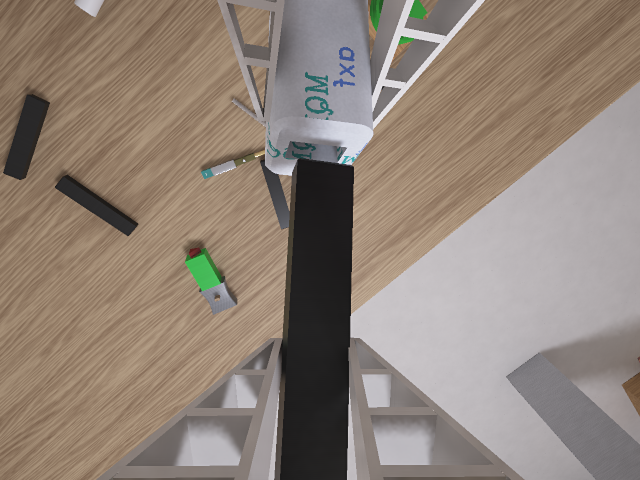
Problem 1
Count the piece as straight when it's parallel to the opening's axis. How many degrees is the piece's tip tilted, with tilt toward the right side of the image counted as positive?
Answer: 3°
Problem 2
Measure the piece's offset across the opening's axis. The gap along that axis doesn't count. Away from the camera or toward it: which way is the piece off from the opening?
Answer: toward
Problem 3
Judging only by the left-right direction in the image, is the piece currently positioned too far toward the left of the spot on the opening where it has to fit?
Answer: No
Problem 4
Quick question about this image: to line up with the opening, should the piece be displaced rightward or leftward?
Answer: It should be displaced leftward.
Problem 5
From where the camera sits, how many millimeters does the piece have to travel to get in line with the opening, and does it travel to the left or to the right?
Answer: 2.0 mm, to the left
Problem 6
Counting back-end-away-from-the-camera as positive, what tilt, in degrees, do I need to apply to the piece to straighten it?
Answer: -2 degrees
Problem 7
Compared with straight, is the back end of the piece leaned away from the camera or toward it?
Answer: Away from the camera
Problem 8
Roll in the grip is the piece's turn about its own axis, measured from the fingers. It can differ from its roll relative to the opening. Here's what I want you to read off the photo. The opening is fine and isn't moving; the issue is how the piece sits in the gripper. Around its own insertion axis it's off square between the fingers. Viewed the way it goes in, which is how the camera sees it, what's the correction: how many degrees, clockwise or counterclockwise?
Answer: 13 degrees counterclockwise
